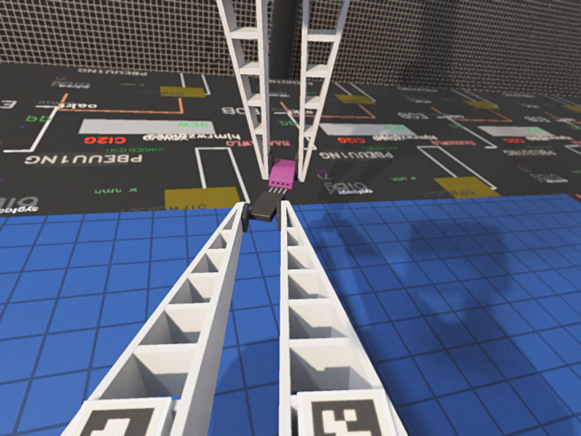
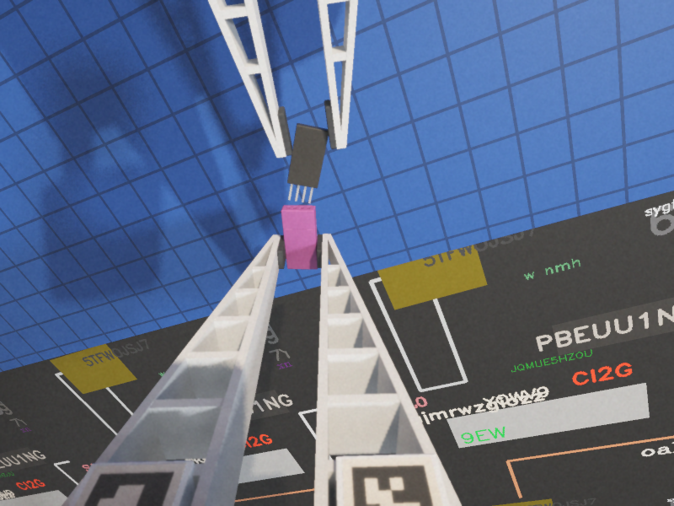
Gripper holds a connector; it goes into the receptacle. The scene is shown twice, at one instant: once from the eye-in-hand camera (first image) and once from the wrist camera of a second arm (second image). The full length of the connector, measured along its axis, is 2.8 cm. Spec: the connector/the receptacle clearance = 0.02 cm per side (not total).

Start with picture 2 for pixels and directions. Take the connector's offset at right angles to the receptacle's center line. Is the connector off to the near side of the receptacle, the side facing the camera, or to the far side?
far
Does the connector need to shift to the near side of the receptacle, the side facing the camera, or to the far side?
near
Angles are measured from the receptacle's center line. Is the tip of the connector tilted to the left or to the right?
The tip is tilted to the left.
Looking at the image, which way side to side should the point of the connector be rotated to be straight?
Right
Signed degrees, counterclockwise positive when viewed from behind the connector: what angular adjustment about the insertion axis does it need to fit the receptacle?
-8.9
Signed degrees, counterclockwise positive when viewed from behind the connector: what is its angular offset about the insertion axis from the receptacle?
+8.9
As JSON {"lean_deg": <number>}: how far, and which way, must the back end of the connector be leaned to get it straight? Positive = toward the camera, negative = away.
{"lean_deg": 2.0}
